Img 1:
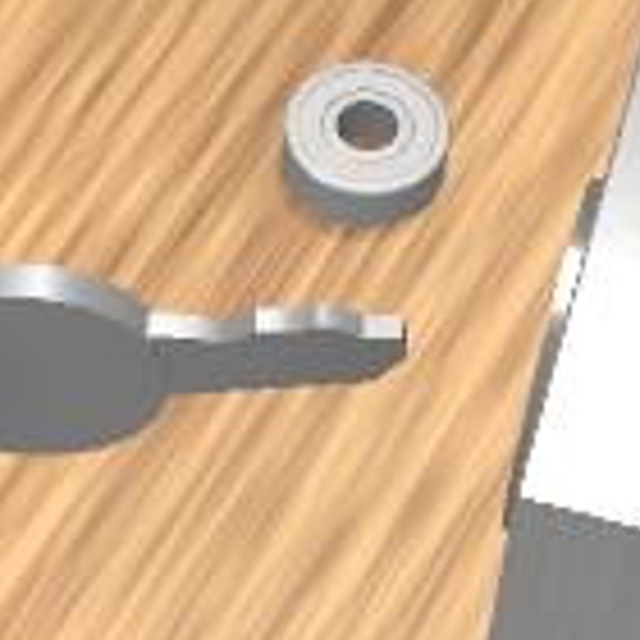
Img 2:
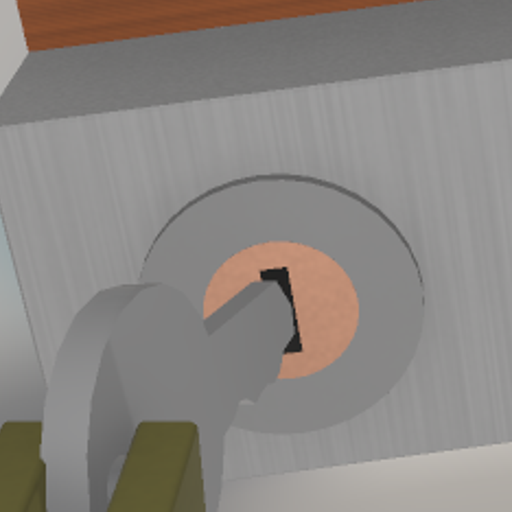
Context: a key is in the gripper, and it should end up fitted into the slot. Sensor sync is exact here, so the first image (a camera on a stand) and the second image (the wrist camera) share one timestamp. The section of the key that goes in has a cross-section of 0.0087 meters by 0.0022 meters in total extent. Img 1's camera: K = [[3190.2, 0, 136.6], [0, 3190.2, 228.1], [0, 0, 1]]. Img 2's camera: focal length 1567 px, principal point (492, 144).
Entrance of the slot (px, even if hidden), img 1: (547, 353)
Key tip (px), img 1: (404, 336)
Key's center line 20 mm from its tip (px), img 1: (150, 354)
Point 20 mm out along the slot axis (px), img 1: (289, 287)
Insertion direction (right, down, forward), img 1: [0.96, 0.24, -0.17]
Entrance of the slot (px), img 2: (281, 311)
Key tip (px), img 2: (281, 319)
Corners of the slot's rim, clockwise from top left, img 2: (259, 270), (287, 266), (303, 351), (275, 355)
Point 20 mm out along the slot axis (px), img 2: (267, 424)
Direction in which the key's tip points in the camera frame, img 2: [0.19, -0.19, 0.96]
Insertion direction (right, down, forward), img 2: [-0.07, -0.37, 0.93]
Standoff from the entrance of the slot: 11.0 mm
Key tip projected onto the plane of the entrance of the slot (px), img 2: (288, 264)
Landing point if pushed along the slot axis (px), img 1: (544, 372)
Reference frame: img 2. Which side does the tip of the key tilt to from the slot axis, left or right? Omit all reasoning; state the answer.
Right
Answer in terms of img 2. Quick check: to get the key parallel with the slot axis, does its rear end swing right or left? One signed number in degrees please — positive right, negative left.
16.5
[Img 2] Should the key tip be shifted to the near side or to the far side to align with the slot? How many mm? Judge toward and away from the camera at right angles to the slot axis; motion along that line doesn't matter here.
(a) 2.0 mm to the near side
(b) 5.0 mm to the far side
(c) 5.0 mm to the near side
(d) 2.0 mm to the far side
b
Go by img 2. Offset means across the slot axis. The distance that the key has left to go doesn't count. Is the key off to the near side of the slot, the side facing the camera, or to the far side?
near
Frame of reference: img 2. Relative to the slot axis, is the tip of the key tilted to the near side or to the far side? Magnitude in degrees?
8.4 deg to the far side
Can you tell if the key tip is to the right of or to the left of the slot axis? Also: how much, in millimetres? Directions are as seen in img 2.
0.1 mm right
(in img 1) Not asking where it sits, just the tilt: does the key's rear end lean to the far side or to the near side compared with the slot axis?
Far side
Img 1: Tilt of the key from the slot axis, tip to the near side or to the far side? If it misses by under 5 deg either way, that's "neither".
neither
